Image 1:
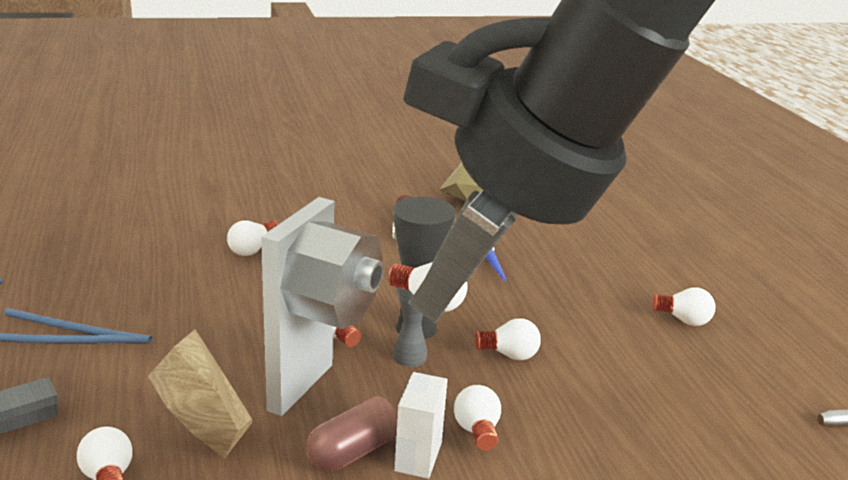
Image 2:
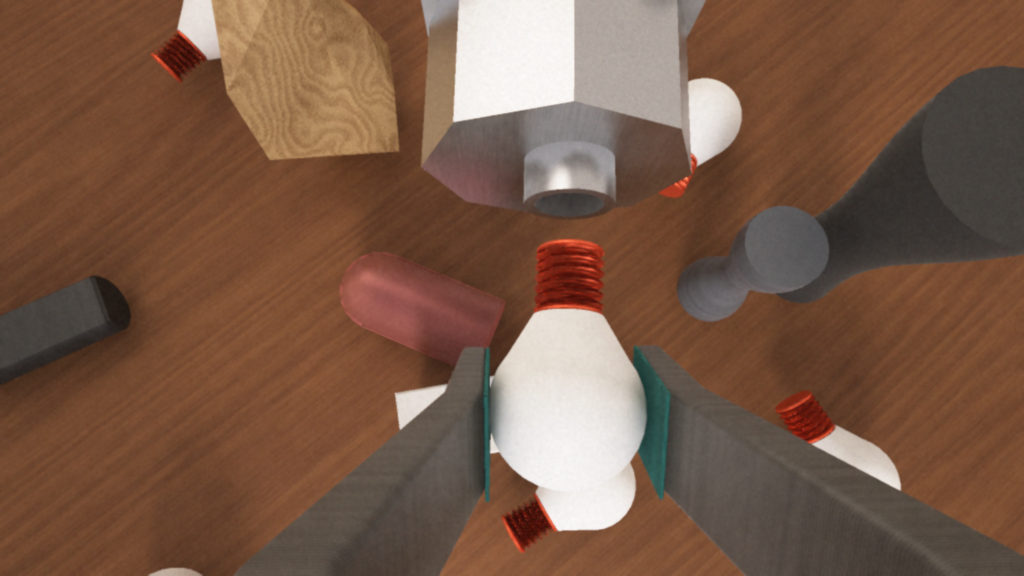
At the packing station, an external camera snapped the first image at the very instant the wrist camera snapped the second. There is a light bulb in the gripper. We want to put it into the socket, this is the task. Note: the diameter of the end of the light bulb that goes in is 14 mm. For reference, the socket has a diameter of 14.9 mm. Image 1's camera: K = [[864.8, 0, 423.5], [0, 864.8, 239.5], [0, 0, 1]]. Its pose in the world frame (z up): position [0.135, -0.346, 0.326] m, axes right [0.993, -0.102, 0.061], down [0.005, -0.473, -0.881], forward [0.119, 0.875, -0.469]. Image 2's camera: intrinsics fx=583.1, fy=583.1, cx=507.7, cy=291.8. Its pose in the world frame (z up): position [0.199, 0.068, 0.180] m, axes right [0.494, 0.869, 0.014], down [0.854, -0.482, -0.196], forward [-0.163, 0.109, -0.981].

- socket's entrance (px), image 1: (376, 276)
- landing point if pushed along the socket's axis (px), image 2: (570, 196)
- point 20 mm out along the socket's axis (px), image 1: (406, 285)
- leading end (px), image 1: (393, 274)
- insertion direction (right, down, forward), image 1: [-0.90, -0.25, 0.35]
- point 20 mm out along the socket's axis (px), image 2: (568, 296)
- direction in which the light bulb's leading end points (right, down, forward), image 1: [-0.89, -0.20, 0.40]
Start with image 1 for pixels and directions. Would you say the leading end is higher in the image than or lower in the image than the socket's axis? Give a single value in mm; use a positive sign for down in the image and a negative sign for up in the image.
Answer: -4.2
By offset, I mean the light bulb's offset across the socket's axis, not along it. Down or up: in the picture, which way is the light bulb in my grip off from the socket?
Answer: up
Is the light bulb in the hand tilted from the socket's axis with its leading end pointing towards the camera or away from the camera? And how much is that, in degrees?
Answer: away, 3°
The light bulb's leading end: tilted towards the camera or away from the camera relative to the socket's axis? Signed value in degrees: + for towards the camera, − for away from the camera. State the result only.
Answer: -3
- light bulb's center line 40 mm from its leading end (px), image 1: (454, 289)
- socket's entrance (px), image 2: (569, 205)
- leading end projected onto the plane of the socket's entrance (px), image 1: (376, 269)
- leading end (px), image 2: (570, 250)
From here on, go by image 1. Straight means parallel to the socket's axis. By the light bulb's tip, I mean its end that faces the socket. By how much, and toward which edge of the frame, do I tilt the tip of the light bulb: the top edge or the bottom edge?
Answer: 2° toward the top edge
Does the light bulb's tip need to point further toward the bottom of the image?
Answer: No
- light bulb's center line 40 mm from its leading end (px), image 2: (564, 454)
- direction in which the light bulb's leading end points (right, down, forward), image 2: [0.05, -0.96, 0.26]
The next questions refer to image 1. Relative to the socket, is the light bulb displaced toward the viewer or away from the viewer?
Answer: Toward the viewer
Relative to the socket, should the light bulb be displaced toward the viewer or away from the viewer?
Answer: Away from the viewer
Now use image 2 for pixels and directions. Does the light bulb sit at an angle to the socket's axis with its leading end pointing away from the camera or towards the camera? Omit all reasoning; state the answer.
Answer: away
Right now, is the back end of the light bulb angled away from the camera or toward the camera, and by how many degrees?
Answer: Toward the camera, 4 degrees
